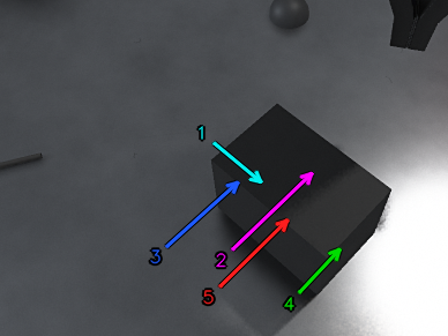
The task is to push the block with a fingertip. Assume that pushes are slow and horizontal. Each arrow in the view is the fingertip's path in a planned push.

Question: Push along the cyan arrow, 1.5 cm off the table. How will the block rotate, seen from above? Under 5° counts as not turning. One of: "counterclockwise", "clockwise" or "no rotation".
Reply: no rotation
